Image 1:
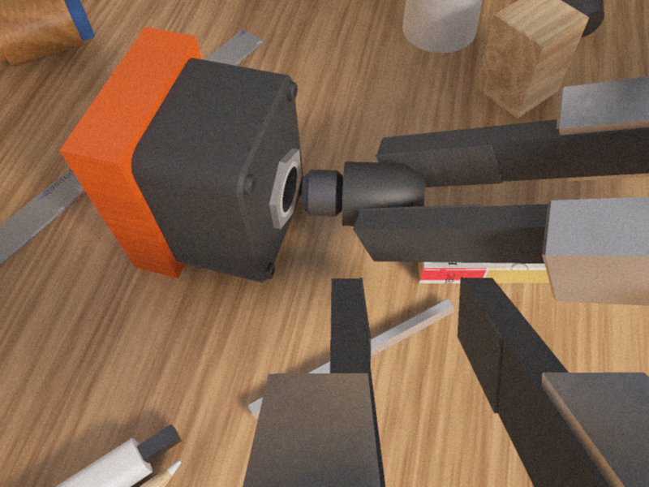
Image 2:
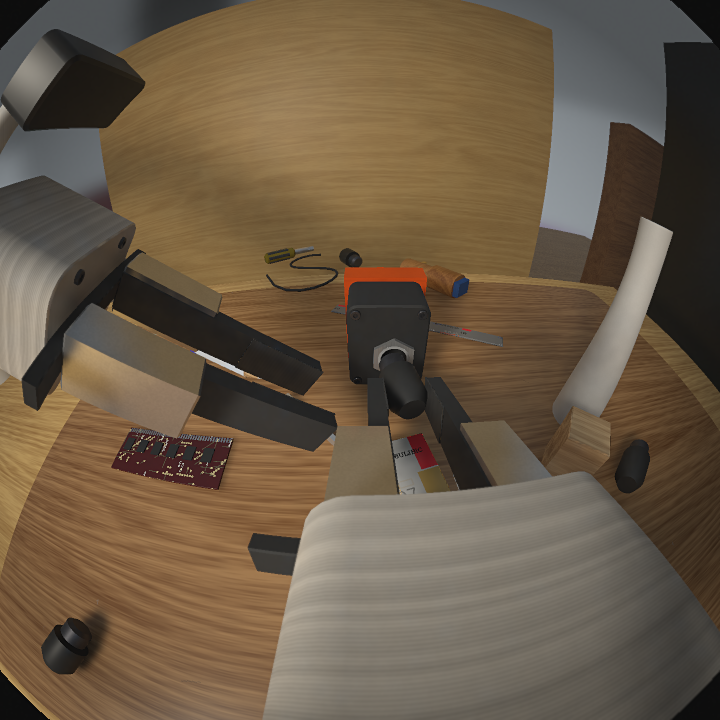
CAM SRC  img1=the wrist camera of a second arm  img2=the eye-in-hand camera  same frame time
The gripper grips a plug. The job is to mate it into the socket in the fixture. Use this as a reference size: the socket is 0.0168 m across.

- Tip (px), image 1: (303, 192)
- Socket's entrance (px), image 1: (289, 189)
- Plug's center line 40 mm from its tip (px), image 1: (419, 196)
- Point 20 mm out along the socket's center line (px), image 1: (343, 201)
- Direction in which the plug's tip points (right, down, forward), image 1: [-1.00, -0.04, 0.06]
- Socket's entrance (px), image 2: (393, 359)
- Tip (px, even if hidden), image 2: (390, 360)
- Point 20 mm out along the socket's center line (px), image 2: (396, 380)
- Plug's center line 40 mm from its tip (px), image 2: (412, 408)
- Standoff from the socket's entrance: 6.2 mm
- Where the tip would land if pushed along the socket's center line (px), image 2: (389, 354)
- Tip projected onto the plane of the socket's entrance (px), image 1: (286, 188)

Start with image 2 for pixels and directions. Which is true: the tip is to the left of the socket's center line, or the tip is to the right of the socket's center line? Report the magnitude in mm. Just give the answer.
Left, 2.0 mm

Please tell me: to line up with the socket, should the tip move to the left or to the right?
Right

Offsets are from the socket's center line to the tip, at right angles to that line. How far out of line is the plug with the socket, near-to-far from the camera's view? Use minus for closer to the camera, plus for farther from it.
-4.1 mm

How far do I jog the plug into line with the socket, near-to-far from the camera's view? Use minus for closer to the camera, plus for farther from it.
+4.1 mm

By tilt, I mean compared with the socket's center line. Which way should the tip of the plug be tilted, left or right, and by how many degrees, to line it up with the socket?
Right, 12 degrees

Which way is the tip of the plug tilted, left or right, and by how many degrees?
Left, 12 degrees

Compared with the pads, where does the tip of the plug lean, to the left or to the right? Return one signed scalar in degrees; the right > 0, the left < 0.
-12
